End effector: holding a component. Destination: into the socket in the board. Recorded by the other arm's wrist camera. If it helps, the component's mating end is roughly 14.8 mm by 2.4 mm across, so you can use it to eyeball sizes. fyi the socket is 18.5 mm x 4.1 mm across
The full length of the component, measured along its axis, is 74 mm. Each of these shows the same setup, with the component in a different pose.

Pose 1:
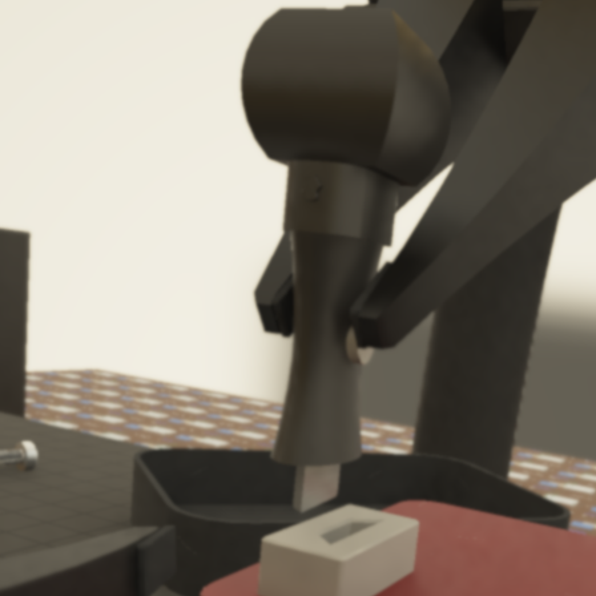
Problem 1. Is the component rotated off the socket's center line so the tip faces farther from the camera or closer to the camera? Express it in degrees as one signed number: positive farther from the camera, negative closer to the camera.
0

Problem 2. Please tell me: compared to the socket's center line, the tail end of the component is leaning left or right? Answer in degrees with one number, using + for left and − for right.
0

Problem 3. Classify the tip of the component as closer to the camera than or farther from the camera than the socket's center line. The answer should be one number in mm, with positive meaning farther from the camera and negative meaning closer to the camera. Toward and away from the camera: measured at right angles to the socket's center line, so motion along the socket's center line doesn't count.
0
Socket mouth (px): (346, 528)
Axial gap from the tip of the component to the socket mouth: 4 mm

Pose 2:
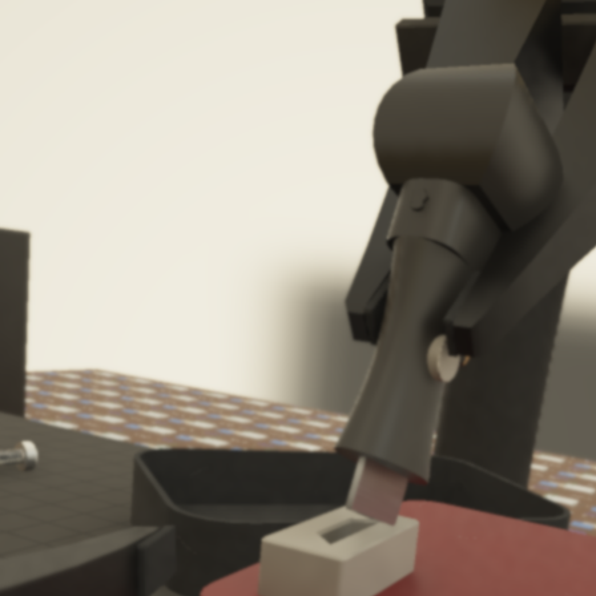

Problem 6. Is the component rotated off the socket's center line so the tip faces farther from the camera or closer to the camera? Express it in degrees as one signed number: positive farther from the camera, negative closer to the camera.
-18

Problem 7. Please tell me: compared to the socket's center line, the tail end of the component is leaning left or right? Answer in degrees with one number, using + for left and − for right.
-10

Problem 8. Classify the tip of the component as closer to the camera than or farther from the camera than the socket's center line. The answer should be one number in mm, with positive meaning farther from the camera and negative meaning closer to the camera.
-7
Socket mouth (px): (346, 528)
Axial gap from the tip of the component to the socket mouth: 4 mm

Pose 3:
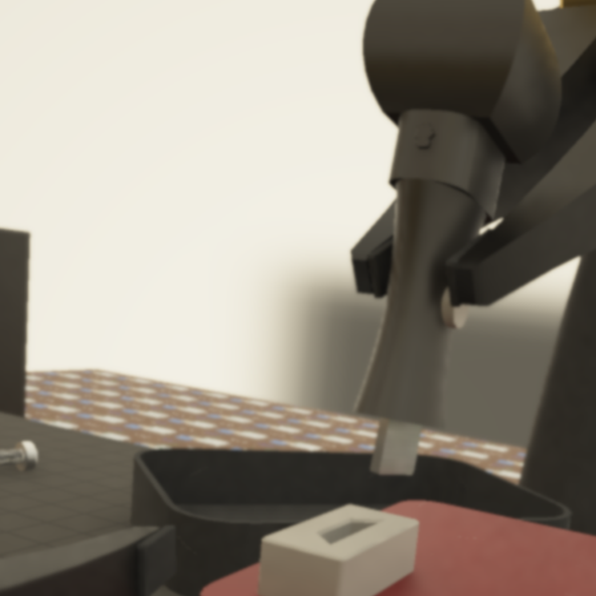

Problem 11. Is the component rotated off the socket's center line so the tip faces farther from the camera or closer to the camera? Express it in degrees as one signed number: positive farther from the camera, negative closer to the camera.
-8

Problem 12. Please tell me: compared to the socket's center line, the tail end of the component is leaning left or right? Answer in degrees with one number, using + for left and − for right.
-5

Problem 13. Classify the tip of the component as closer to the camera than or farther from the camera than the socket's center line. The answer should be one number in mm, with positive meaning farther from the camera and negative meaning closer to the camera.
-6
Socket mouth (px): (346, 528)
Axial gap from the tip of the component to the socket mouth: 12 mm

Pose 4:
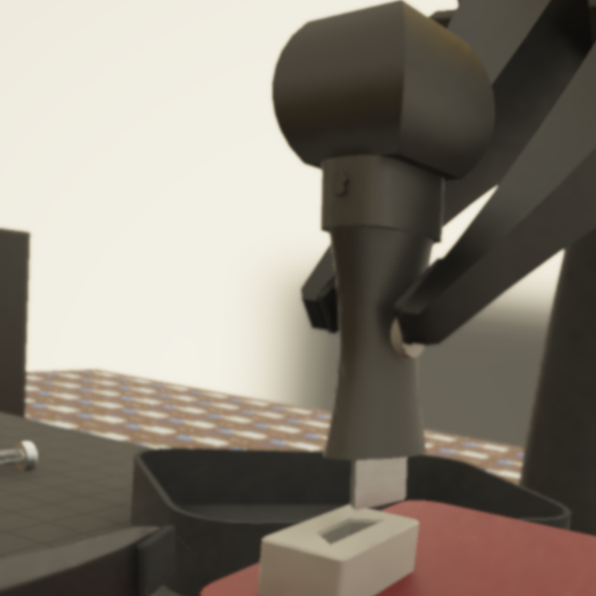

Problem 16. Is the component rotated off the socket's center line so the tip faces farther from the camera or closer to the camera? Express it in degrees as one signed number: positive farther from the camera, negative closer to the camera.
-4

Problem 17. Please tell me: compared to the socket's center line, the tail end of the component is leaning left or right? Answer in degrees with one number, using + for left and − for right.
5

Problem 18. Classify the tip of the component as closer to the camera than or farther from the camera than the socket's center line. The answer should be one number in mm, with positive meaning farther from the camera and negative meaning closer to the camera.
-3
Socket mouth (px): (346, 528)
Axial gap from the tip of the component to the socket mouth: 5 mm

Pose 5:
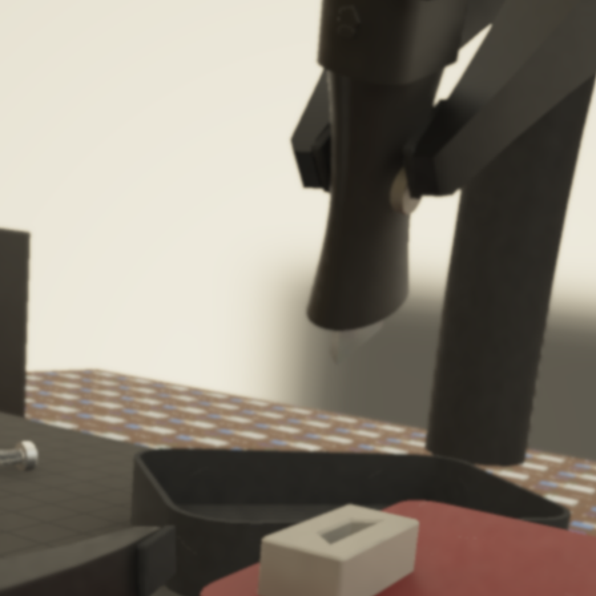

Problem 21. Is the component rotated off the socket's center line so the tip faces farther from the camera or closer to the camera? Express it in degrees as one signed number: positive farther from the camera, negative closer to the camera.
28

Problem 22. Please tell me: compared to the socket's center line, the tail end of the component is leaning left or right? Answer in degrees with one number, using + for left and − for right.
-1

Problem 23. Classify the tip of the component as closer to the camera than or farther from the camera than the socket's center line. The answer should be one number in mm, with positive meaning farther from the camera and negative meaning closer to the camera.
-1
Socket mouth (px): (346, 528)
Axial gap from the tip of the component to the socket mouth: 31 mm

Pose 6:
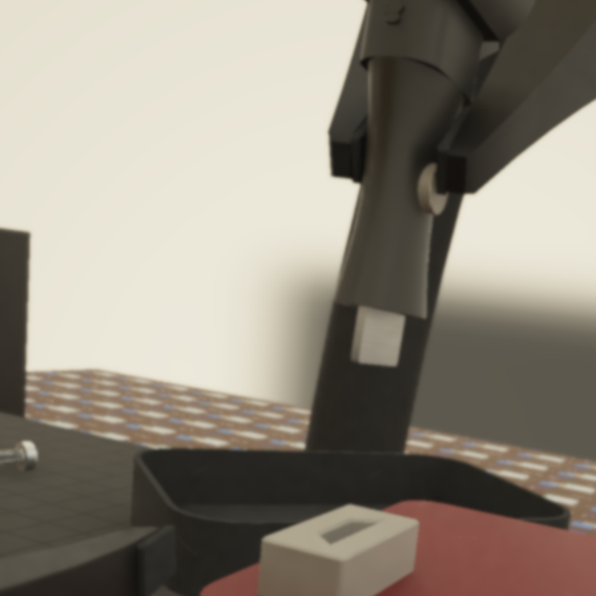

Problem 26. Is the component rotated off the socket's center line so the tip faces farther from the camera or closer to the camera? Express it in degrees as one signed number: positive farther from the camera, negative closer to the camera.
-3

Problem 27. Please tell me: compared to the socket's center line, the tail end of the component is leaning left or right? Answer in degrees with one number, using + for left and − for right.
-3

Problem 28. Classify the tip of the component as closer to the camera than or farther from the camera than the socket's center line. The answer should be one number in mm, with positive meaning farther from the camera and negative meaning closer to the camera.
-2
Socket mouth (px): (346, 528)
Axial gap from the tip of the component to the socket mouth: 28 mm

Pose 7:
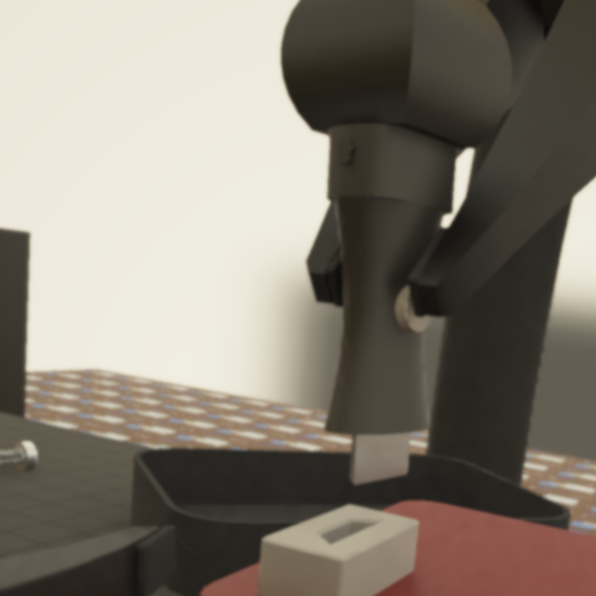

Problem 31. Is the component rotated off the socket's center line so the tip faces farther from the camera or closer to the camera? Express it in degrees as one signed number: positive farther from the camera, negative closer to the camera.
-1

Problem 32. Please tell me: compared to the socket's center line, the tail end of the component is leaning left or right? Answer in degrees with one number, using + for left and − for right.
3

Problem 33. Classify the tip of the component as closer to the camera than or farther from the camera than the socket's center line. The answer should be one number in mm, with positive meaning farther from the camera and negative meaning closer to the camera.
-2
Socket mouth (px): (346, 528)
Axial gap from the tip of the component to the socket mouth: 10 mm

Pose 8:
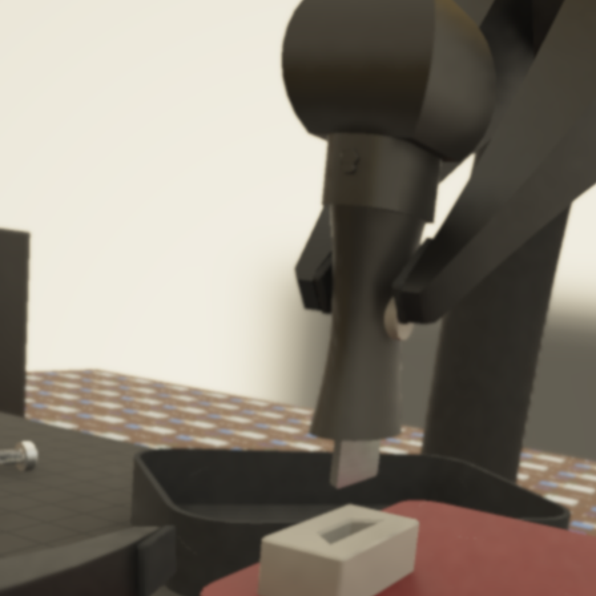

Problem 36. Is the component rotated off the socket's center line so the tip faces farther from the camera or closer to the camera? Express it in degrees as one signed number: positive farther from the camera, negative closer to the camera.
0

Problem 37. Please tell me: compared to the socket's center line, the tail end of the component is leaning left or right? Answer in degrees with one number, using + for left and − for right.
0

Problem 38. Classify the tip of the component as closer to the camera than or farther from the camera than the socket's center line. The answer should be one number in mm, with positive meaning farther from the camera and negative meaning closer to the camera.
0
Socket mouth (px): (346, 528)
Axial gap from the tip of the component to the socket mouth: 8 mm
